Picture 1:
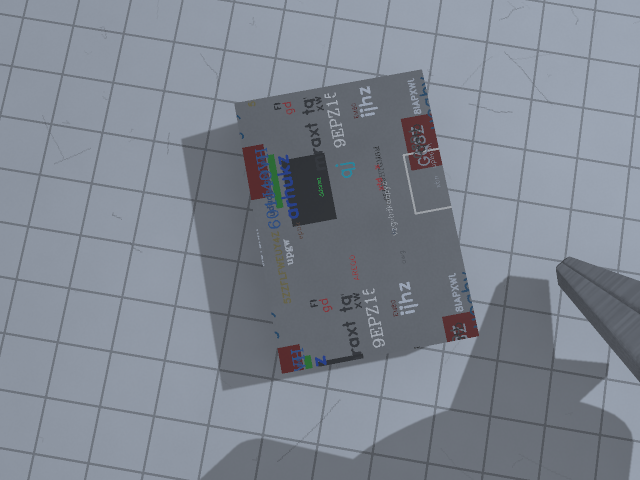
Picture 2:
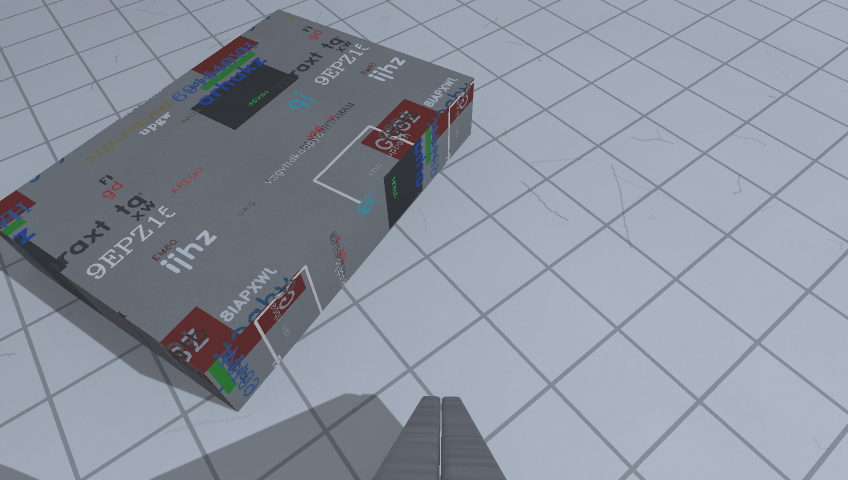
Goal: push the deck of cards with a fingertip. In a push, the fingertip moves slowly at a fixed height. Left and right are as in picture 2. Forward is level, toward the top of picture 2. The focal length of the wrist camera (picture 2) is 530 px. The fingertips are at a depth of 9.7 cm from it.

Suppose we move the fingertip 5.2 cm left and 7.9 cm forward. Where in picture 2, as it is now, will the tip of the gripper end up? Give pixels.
(247, 137)

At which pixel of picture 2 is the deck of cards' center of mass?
(262, 168)

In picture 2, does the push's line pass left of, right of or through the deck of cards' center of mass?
Through it

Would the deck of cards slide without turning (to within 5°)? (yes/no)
yes
